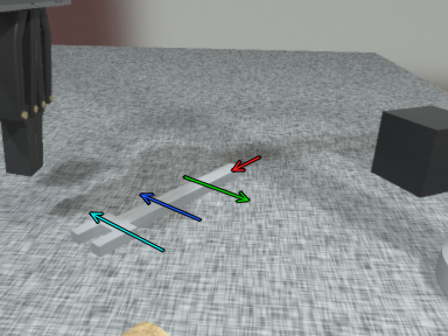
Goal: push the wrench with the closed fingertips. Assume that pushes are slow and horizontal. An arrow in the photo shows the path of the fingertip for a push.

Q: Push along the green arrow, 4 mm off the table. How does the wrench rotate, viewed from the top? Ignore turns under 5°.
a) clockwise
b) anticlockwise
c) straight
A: a
